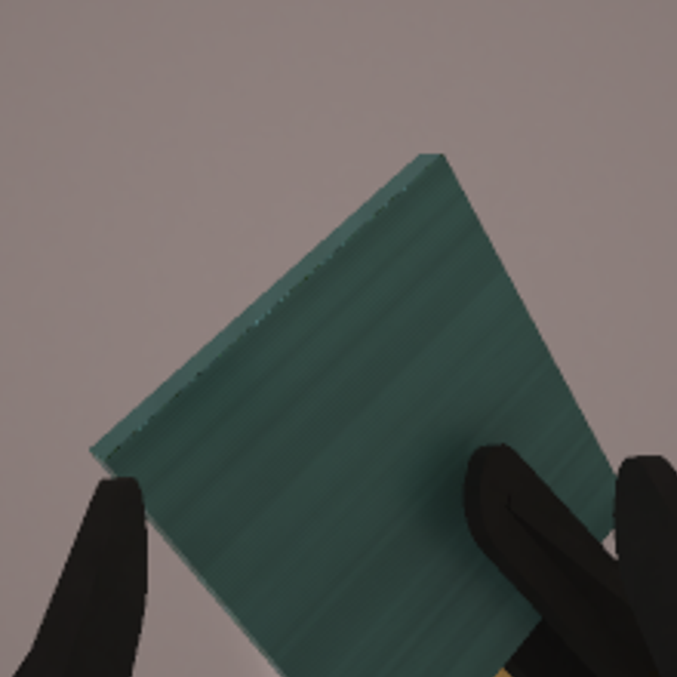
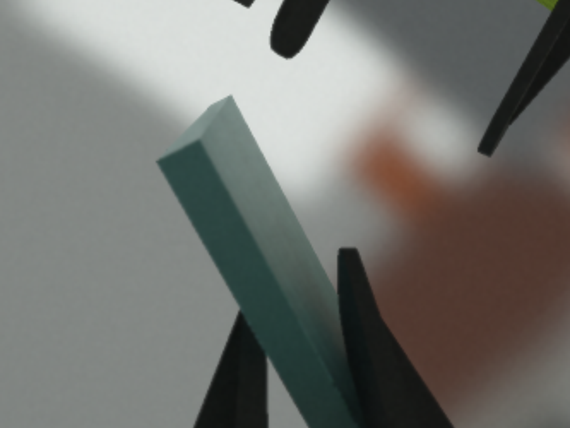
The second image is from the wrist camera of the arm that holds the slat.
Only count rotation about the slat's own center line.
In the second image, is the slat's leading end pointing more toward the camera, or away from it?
away
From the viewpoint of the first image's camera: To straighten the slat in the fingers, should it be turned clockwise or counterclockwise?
counterclockwise
